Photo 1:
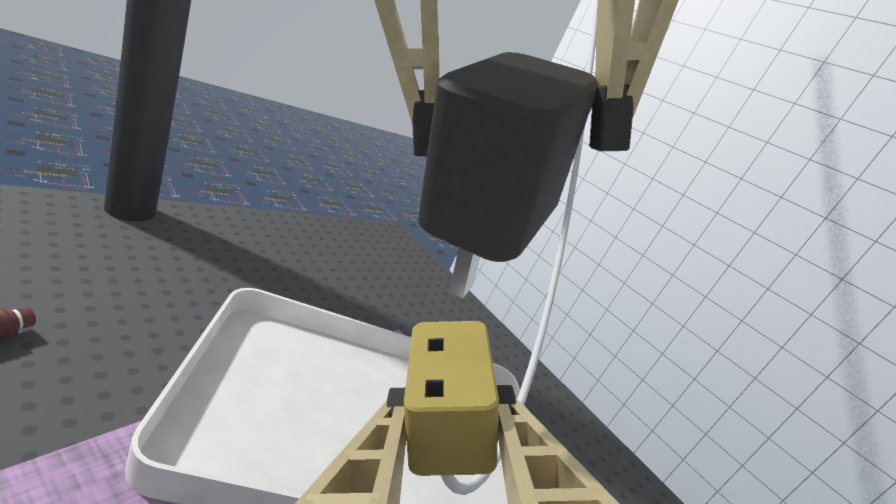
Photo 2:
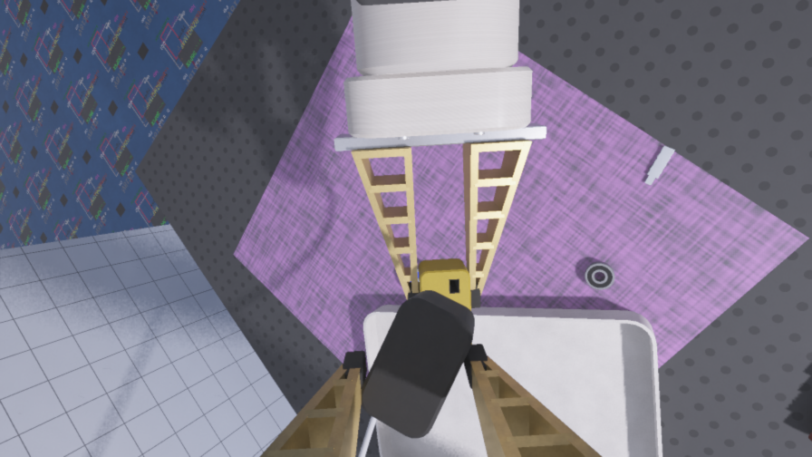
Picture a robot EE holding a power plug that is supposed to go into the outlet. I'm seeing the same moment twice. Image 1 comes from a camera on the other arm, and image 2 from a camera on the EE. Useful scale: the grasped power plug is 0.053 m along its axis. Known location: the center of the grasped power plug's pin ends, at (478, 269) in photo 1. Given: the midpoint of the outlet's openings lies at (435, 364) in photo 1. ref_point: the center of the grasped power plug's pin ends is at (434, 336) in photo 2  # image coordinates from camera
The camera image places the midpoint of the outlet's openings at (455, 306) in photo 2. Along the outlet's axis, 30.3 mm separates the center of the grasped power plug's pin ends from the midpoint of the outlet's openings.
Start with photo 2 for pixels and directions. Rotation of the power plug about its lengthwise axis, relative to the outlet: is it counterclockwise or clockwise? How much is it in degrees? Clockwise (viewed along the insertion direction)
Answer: Clockwise, 27.6°
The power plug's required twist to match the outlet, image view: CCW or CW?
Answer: CCW
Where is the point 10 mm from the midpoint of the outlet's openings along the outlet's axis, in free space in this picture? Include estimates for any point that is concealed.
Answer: (457, 314)
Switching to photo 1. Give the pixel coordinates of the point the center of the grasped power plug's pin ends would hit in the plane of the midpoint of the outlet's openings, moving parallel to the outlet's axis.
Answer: (478, 360)
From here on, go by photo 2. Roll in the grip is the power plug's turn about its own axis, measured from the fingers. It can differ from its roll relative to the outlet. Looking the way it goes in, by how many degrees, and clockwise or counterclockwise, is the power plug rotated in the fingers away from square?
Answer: It's rotated 29.0° clockwise away from square.
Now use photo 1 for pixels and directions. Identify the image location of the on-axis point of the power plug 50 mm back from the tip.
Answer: (523, 90)
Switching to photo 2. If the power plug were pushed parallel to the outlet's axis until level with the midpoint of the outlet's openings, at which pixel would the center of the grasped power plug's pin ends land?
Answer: (430, 310)
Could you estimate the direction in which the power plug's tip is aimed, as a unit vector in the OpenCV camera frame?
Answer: [0.18, 0.06, 0.98]
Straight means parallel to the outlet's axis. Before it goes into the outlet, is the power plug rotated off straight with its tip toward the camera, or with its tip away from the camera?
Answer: It's rotated with its tip away from the camera.
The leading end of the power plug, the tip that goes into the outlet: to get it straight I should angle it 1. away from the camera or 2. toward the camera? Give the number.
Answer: 2
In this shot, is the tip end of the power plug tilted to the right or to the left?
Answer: It's tilted to the right.
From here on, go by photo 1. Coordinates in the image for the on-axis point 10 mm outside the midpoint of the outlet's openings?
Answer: (434, 336)
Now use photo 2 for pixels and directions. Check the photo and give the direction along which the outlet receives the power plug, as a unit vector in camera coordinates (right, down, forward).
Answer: [0.00, -0.18, 0.98]
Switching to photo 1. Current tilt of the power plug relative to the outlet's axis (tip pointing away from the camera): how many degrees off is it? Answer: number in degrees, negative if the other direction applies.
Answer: 14.7
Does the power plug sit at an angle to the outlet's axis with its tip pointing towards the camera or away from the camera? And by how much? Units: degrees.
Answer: Away, 14.7°
